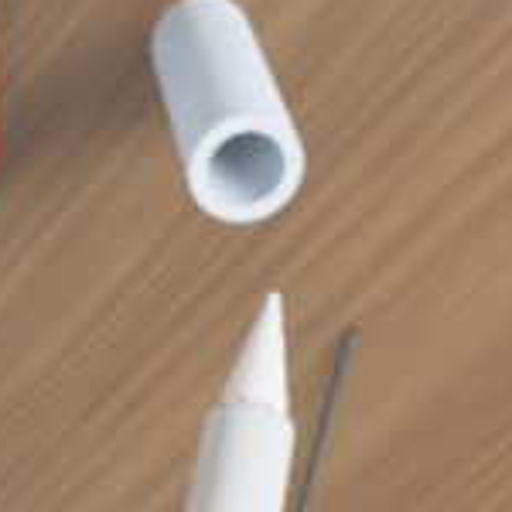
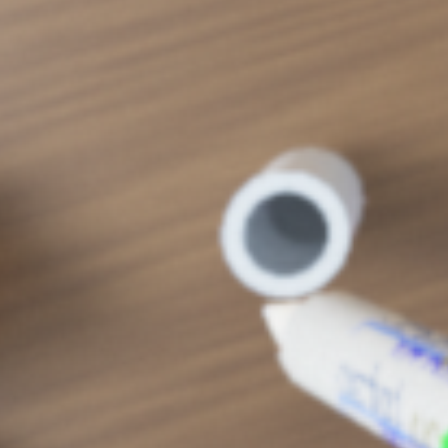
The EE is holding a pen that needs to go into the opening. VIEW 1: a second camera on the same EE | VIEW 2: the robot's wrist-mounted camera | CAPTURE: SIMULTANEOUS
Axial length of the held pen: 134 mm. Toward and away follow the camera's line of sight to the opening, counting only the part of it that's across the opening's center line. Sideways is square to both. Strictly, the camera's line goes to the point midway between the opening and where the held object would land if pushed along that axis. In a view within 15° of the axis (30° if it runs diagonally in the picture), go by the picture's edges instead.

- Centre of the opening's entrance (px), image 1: (246, 168)
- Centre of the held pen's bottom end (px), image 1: (273, 296)
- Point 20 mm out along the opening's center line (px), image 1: (269, 232)
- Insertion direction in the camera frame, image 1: [-0.06, -0.66, 0.75]
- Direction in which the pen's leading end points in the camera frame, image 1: [0.21, -0.77, 0.60]
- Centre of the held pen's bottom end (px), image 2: (269, 310)
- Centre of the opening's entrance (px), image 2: (286, 234)
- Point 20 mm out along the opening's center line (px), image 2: (273, 251)
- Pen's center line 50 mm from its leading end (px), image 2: (404, 380)
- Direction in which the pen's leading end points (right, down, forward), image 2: [-0.42, 0.04, 0.90]
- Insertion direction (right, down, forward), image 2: [-0.10, 0.04, 0.99]
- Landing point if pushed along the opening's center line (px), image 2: (296, 264)
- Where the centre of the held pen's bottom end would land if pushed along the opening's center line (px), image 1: (223, 152)

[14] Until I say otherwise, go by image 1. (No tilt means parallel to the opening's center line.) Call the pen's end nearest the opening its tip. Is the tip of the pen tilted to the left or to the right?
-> The tip is tilted to the right.

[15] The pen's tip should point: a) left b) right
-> a

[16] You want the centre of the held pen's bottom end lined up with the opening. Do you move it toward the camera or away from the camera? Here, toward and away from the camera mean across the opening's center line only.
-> Away

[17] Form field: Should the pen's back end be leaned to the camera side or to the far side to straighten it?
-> The back end should be leaned 4° to the camera side.

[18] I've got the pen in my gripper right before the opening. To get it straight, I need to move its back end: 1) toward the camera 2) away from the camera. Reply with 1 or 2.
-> 1

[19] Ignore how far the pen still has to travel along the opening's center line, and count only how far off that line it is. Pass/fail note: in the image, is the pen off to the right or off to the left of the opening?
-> Off to the left

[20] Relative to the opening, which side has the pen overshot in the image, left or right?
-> Left

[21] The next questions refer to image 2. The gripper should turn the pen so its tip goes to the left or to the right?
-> So the tip goes to the right.

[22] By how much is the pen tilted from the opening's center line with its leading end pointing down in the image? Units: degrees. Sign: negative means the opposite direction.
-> 0

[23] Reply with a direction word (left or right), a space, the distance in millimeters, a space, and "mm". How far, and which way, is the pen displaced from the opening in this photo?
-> right 1 mm
